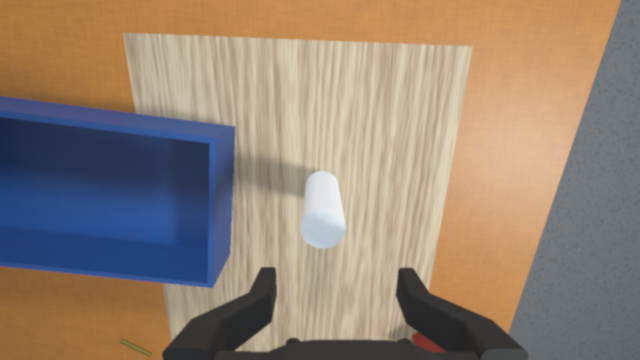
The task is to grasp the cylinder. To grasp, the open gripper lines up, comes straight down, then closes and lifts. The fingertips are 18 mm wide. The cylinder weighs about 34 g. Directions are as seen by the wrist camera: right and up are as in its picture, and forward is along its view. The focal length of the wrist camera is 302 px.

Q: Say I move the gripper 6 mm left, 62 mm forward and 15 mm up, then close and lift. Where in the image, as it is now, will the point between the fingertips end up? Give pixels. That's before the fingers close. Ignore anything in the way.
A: (323, 231)

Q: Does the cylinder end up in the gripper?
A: No

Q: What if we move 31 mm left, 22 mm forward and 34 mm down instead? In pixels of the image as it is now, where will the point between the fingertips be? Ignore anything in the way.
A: (280, 328)

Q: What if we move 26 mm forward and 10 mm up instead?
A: (334, 250)
